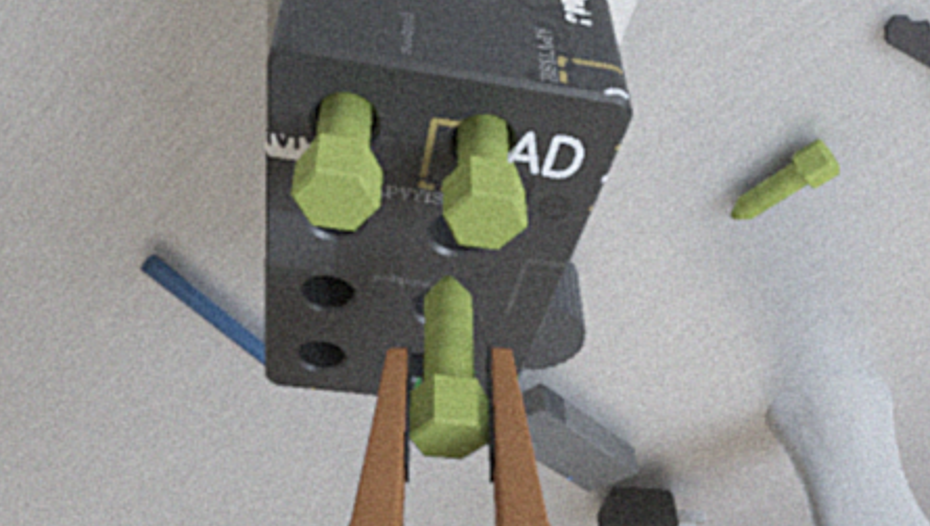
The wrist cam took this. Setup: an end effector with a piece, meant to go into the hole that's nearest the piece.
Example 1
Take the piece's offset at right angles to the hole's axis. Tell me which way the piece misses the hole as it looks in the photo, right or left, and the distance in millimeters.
Left, 1.7 millimeters
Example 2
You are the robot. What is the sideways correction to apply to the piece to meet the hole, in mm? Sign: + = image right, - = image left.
+1.7 mm
